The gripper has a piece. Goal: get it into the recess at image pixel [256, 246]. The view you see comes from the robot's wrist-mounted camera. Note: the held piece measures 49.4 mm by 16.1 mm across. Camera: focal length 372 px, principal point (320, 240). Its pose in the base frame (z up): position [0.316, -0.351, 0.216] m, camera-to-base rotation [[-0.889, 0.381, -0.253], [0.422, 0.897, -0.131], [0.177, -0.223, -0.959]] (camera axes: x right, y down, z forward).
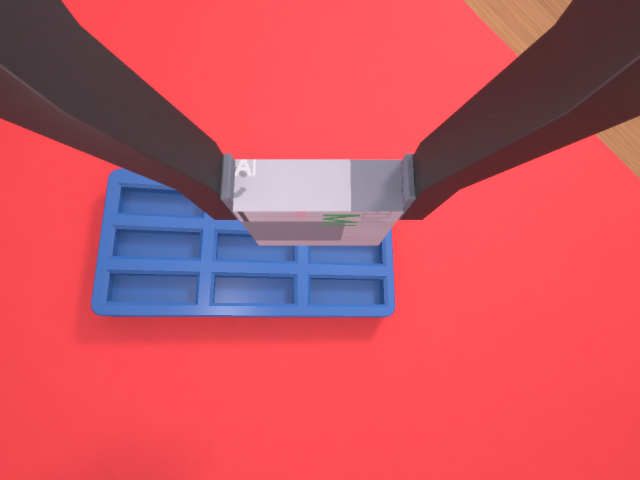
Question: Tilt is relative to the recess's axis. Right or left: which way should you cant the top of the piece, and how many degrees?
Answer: Right, 10 degrees
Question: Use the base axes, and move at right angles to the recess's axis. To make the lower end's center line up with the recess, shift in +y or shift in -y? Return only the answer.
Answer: -y
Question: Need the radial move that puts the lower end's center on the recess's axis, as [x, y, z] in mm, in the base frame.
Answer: [18.4, -19.5, 0.0]
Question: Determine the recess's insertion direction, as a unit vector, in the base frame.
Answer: [0.00, 0.00, -1.00]
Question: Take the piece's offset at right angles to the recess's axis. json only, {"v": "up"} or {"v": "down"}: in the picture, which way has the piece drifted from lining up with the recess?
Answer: {"v": "down"}
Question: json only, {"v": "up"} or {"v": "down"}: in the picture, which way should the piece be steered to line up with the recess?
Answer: {"v": "up"}
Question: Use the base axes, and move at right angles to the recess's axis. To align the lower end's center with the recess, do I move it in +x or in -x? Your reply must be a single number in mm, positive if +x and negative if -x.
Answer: 18.4
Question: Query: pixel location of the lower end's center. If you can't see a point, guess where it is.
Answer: (318, 226)
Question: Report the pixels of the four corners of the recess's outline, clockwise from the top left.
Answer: (217, 232), (295, 235), (294, 260), (215, 258)
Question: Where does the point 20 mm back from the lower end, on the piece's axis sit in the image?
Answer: (318, 212)
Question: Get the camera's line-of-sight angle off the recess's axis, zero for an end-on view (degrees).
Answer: 12
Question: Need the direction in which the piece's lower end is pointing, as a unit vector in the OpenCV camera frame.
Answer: [0.00, 0.22, 0.98]
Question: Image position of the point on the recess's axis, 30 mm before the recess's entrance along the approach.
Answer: (257, 235)
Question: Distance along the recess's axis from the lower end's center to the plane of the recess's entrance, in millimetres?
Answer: Can't tell exactly when looking along the axis: roughly 80 to 106 mm. A look from the side would settle it.
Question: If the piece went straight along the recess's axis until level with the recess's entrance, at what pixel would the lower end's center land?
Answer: (294, 262)
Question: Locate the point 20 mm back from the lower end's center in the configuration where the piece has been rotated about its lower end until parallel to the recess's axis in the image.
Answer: (328, 212)
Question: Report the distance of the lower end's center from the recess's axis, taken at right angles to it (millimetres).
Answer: 26.8
